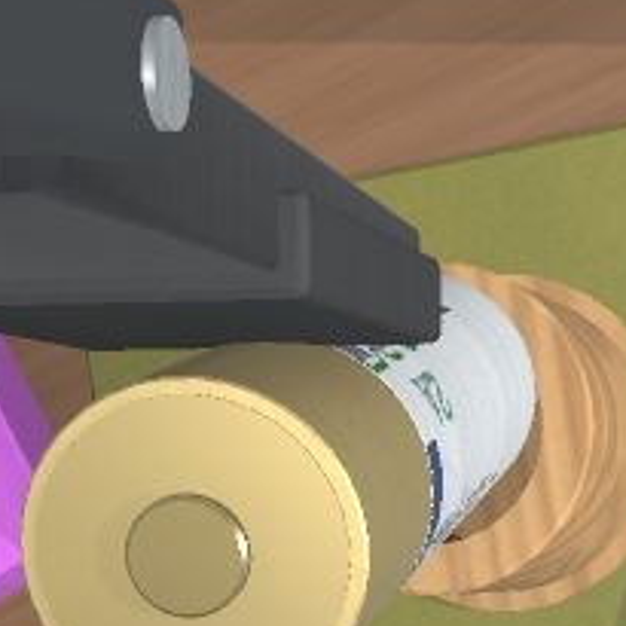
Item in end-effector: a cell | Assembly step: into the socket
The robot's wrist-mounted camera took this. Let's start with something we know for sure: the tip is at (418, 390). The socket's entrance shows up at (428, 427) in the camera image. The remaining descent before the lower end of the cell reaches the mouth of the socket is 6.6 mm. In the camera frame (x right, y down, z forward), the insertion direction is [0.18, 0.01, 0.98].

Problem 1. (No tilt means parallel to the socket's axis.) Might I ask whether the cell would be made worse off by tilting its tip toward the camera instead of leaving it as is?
No
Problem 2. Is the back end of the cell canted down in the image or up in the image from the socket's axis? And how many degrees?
11 degrees down
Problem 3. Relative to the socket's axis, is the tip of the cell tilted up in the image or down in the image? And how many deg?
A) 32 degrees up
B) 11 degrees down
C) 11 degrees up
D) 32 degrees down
C
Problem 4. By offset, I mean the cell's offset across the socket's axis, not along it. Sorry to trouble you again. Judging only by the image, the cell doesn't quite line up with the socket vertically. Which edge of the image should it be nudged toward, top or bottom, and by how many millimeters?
Bottom, 3 mm
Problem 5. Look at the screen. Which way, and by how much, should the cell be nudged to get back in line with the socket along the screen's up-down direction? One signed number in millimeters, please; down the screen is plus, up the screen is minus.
+3 mm
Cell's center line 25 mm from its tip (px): (357, 434)
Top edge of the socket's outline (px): (453, 313)
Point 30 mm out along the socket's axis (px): (317, 406)
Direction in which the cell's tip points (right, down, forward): [0.08, -0.20, 0.98]
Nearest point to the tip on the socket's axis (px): (407, 423)
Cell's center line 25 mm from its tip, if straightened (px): (323, 366)
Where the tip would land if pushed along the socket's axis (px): (439, 395)
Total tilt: 13 degrees
